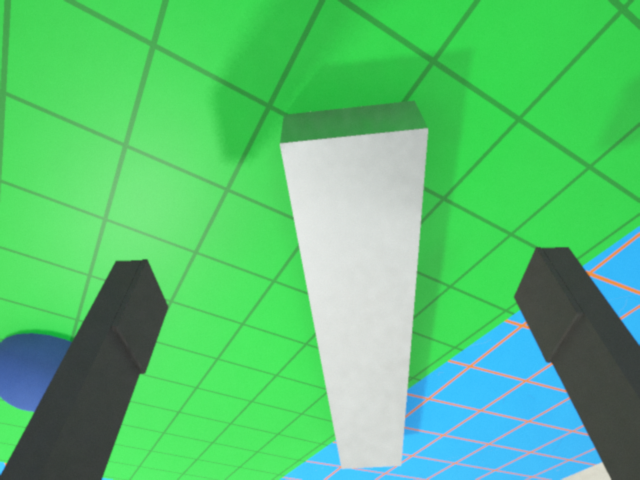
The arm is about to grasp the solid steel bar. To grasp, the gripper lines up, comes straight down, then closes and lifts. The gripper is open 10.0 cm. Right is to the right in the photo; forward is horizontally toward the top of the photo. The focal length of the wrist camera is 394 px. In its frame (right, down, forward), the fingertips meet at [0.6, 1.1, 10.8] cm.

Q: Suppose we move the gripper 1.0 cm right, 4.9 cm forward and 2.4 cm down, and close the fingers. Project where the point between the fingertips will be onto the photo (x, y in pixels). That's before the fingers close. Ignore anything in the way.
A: [384, 60]

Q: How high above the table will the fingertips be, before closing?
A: 1.3 cm

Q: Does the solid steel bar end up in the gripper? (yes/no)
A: no
